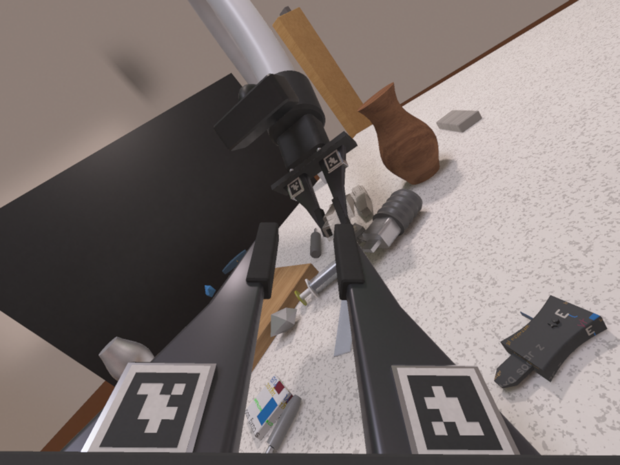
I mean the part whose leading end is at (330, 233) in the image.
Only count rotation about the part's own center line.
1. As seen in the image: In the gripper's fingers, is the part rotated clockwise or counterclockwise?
clockwise
